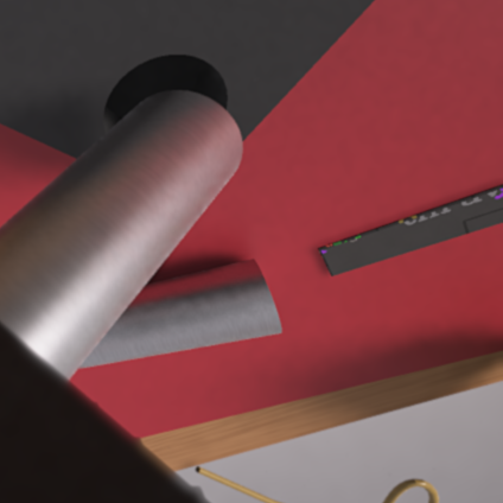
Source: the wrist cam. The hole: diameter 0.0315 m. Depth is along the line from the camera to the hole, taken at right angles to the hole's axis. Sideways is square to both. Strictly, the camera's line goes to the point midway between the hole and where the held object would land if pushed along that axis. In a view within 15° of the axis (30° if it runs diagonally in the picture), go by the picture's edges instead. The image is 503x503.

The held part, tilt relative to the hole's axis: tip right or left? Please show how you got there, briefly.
Tip at [179, 144]
50 mm back along its center line: [71, 256]
If it were straight, that would be at [235, 271]
The difference has a component of 146.3 px left
At about 5.44 px/mm, that's 146.3 / 5.44 = 26.9 mm
Its tail end leans asin(26.9 / 50) = 33° that way, so its tip points right
Answer: right
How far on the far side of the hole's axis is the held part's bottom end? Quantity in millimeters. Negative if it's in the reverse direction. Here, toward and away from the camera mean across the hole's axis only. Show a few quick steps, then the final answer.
Tip at [179, 144], hole at [163, 112]
Gap along the axis ≈ 13.0 mm
Pushed straight in, it lands at [169, 123]
Its miss has a component of 12.8 px farther from the camera
Scale that way ≈ 3.2 px/mm
Offset = 12.8 / 3.2 = 4.0 mm
Answer: 4.0
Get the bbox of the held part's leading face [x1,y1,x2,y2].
[125, 90, 242, 192]
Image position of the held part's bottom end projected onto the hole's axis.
[172, 132]
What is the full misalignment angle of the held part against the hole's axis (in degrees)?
34°
